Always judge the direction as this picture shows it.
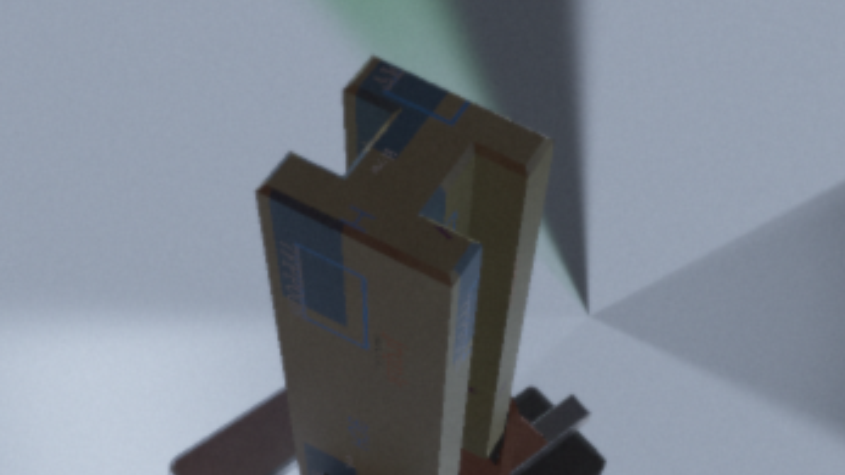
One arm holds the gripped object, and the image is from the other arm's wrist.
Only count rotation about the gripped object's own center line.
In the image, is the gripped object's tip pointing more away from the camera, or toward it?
Toward

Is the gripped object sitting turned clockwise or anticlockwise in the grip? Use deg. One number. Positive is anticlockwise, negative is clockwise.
21

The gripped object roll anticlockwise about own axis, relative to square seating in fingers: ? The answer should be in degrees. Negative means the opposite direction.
21
